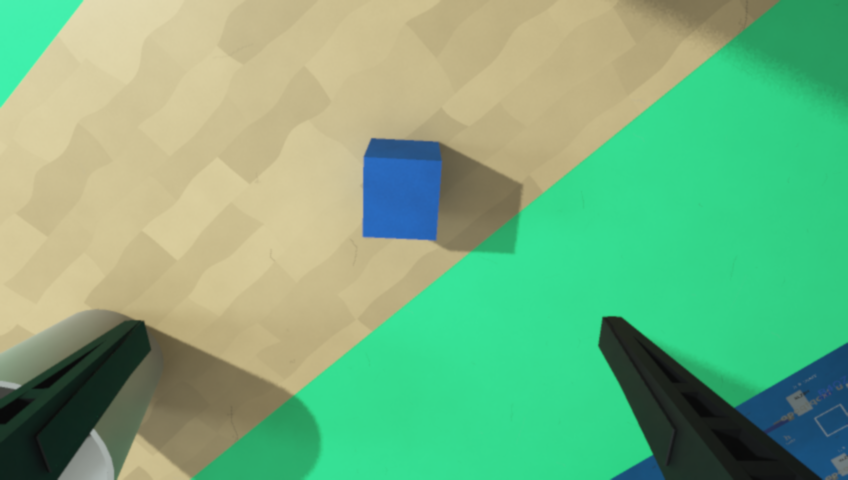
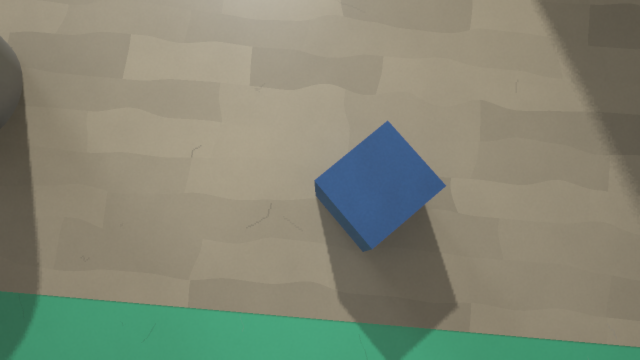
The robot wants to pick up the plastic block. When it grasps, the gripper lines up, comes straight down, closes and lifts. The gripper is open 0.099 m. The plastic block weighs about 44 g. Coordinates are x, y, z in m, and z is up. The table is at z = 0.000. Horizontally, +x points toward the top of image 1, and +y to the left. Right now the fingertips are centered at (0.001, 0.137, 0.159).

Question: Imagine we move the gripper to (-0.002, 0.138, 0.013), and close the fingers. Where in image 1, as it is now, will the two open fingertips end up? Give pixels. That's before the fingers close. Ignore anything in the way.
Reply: (292, 170) and (498, 169)

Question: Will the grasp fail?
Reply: No
